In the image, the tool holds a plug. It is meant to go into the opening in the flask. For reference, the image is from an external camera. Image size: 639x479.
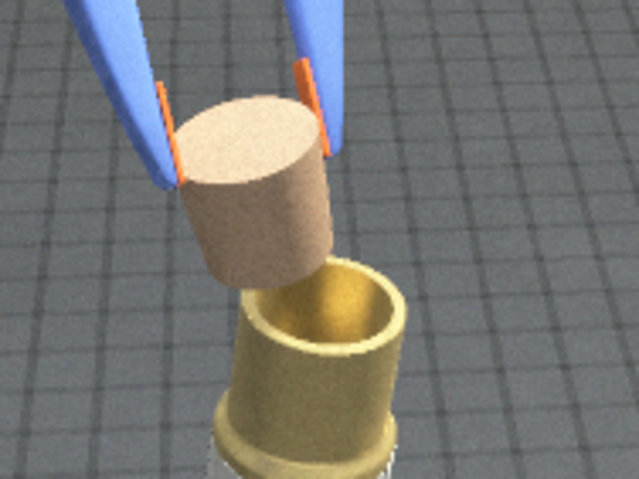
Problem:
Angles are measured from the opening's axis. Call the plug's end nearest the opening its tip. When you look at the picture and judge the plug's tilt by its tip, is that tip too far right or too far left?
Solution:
The tip is too far right.
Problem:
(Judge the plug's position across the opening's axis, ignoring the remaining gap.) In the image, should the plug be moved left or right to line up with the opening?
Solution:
Right
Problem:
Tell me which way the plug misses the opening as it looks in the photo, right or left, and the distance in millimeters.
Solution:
Left, 14 millimeters
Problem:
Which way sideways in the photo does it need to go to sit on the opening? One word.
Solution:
right
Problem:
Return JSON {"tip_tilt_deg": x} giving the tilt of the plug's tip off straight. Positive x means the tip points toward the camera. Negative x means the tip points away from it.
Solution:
{"tip_tilt_deg": -3}
